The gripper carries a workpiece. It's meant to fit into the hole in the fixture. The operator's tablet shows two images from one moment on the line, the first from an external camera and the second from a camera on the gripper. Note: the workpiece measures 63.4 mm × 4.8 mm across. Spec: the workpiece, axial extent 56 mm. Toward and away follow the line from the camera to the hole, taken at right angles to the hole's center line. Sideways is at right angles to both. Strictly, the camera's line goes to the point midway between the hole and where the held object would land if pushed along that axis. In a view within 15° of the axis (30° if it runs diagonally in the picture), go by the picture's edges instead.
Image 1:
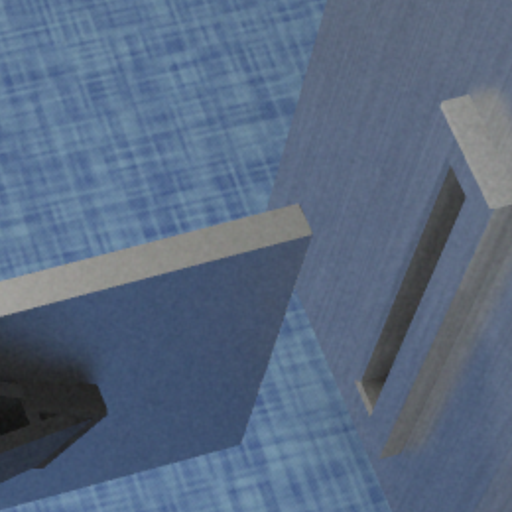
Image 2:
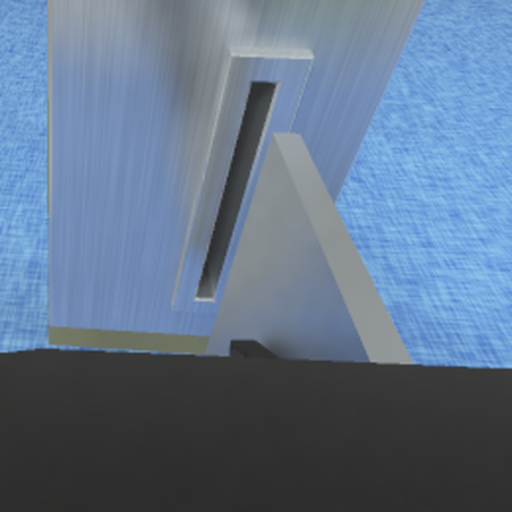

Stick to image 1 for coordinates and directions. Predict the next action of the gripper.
It's lined up and straight, so push it straight in.
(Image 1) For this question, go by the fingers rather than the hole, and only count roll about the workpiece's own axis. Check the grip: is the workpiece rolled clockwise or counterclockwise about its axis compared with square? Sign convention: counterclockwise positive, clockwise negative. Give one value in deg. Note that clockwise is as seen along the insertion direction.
0
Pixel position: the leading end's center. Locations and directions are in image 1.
(268, 334)
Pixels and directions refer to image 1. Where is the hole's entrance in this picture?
(404, 297)
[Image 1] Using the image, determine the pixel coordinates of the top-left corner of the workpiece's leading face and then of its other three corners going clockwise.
(299, 203), (313, 234), (241, 444), (230, 417)
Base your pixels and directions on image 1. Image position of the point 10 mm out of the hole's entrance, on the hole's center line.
(338, 315)
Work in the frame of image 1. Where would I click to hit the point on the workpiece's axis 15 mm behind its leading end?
(167, 361)
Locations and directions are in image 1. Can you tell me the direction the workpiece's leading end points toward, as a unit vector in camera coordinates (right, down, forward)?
[0.96, -0.25, 0.11]
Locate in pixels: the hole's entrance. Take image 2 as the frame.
(229, 209)
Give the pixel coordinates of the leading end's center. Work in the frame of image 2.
(243, 263)
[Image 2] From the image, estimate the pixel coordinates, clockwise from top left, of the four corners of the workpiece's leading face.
(272, 131), (299, 133), (222, 355), (204, 354)
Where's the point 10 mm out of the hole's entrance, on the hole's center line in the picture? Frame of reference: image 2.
(236, 234)
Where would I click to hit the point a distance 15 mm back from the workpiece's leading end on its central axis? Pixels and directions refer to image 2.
(255, 311)
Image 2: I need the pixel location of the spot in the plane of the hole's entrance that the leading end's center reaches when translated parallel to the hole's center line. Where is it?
(229, 209)
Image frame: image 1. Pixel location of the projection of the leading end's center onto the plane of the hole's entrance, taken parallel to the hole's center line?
(404, 297)
